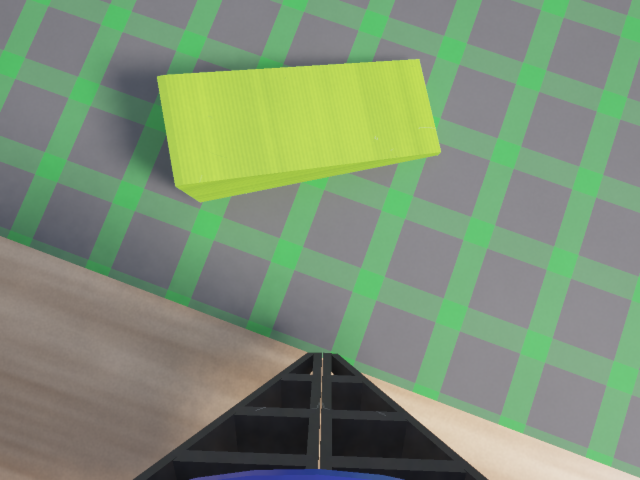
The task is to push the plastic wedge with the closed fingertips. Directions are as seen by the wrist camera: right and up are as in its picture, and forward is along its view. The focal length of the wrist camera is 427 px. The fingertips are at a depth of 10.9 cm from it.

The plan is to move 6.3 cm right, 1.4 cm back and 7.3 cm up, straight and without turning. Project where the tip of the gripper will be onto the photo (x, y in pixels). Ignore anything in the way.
(607, 51)

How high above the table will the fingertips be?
3.2 cm

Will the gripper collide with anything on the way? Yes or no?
No

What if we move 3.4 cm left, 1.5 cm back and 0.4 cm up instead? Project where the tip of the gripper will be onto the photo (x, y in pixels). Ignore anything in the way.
(166, 360)
